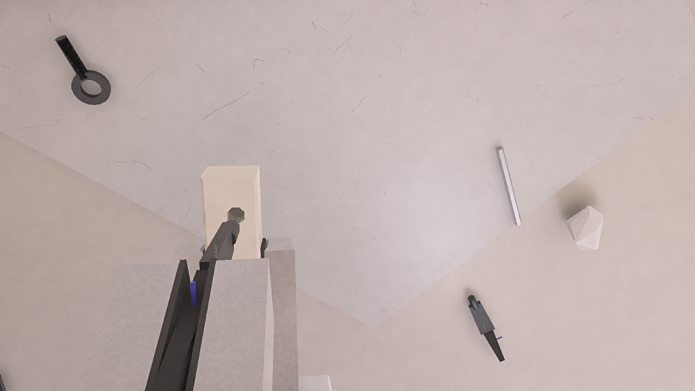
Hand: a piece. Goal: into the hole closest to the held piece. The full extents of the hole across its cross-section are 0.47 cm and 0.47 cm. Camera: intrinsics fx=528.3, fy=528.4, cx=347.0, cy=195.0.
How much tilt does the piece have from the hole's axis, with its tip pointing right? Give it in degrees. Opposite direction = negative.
+1
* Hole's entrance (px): (235, 215)
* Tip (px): (231, 227)
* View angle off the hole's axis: 17°
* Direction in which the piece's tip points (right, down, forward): [-0.10, -0.24, 0.97]
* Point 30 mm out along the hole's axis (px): (223, 252)
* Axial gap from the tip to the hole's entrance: 11.6 mm
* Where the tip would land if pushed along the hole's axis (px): (235, 215)
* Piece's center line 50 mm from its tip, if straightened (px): (202, 317)
